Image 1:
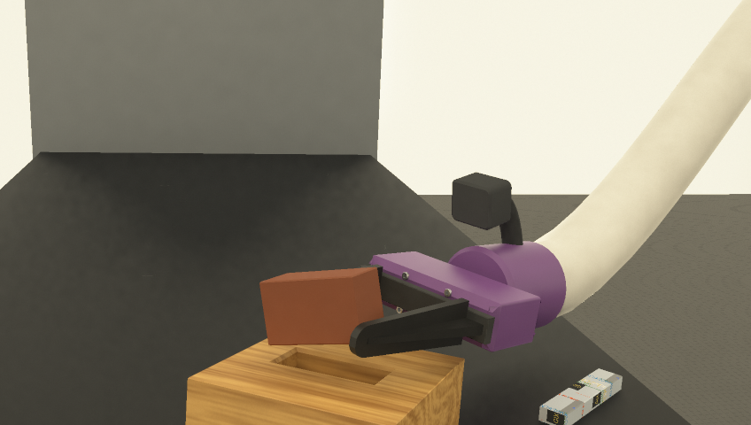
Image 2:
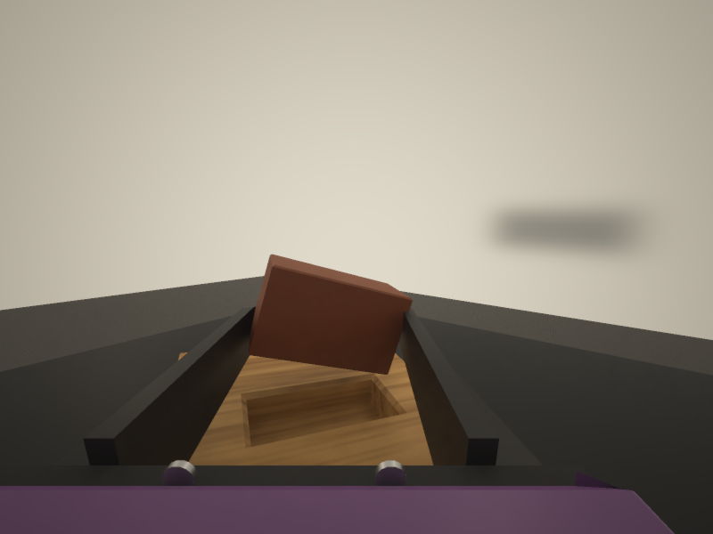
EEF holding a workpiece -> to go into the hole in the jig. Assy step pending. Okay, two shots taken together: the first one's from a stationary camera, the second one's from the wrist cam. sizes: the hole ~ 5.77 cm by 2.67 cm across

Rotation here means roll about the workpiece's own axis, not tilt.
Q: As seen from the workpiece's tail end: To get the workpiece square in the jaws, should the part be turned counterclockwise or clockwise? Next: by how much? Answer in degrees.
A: Clockwise, 17 degrees
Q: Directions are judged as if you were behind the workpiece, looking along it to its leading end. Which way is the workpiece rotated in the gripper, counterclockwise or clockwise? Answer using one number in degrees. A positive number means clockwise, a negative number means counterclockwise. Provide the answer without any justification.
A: -17
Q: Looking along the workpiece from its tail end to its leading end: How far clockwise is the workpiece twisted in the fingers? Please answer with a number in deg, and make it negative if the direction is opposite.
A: -17
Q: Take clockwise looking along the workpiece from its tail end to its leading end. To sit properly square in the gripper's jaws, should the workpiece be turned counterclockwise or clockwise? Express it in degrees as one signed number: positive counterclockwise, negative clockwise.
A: -17
